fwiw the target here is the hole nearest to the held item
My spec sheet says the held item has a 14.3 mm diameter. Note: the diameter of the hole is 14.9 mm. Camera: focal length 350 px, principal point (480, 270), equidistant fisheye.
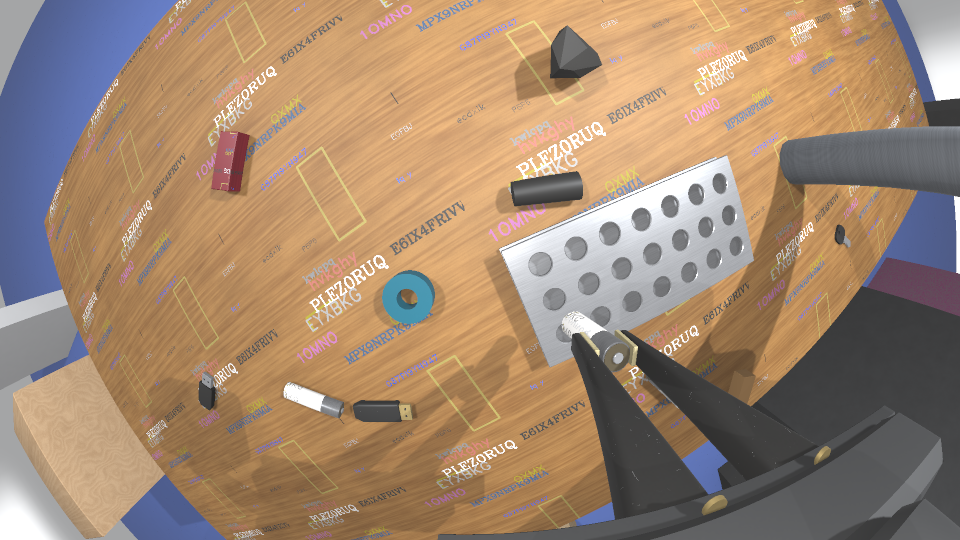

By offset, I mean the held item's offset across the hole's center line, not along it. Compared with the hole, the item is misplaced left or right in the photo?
Right
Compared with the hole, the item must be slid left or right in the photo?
Left
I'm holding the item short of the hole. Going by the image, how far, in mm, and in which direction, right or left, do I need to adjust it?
2.2 mm, left
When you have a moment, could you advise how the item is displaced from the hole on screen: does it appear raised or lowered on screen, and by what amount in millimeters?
Lowered, 3.8 mm
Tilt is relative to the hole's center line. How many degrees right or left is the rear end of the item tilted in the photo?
7° right.
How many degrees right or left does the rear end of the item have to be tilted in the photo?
7° left.
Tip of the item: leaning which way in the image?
Left
